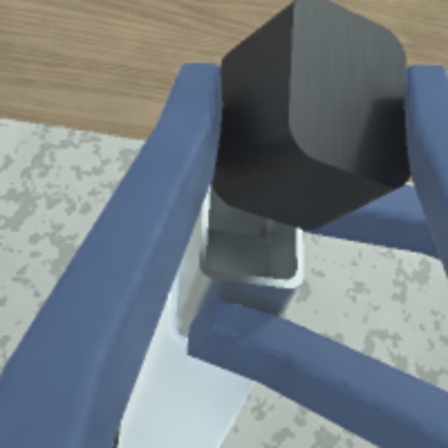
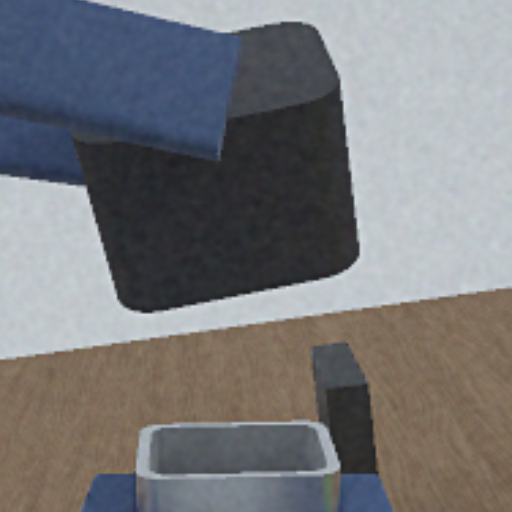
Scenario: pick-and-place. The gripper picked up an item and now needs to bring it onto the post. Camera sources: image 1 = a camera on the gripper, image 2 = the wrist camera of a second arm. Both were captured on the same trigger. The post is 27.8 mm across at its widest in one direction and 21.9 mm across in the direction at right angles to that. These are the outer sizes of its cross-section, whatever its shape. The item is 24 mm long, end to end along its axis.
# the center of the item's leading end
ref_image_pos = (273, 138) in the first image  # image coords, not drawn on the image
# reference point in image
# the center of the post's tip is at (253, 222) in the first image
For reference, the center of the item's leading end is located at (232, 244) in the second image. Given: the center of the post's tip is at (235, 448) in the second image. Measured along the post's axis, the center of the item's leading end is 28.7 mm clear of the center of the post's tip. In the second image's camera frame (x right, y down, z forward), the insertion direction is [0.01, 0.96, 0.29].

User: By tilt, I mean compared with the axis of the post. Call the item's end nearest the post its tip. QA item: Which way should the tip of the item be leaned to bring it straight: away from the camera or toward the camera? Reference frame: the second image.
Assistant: The tip should be leaned 21.1° toward the camera.
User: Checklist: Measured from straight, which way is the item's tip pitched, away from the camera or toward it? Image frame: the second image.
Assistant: The tip is pitched 21.1° away from the camera.
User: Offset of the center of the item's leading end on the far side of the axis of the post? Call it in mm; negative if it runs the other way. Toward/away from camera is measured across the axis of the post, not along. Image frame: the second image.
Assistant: 3
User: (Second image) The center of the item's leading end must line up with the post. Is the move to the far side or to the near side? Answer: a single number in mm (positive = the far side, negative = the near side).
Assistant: -3
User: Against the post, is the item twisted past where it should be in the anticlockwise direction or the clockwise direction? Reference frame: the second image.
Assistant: anticlockwise
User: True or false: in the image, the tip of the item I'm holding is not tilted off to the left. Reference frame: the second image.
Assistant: True
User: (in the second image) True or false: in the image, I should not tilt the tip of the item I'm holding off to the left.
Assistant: False
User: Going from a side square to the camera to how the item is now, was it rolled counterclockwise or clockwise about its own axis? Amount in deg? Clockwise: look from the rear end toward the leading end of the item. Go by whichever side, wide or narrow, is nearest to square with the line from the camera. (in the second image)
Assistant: 0.0 degrees
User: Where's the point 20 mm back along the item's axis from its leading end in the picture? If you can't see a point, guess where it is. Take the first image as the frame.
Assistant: (337, 96)
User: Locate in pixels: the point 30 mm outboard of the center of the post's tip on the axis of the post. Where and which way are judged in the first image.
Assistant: (291, 136)
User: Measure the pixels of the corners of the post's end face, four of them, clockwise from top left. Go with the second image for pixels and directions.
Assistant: (141, 424), (324, 420), (343, 474), (134, 479)
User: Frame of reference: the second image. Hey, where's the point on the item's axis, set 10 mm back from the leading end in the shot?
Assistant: (219, 179)
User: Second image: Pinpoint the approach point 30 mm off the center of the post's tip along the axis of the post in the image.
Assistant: (233, 238)
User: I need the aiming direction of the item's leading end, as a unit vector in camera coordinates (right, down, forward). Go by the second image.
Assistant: [0.17, 0.77, 0.61]
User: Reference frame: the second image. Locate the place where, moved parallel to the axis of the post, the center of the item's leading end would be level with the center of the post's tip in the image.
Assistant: (234, 440)
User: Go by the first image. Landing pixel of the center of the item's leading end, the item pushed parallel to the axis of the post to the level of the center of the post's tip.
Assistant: (238, 220)
